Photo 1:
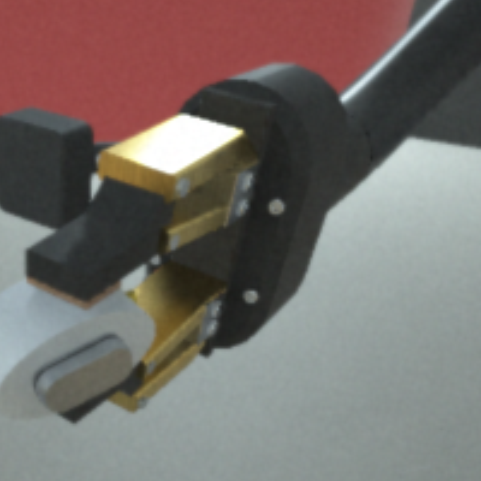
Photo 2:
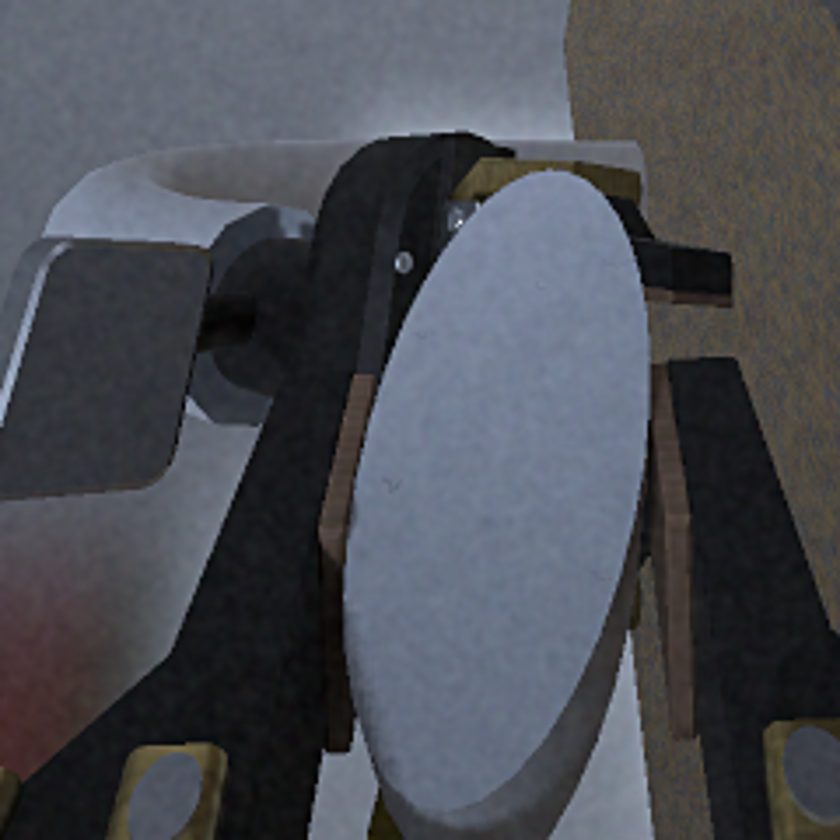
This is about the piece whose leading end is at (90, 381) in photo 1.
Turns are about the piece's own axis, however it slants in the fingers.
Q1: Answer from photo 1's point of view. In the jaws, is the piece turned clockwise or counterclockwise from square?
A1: counterclockwise
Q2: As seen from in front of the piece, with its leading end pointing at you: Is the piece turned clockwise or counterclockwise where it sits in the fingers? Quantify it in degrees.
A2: counterclockwise, 16°
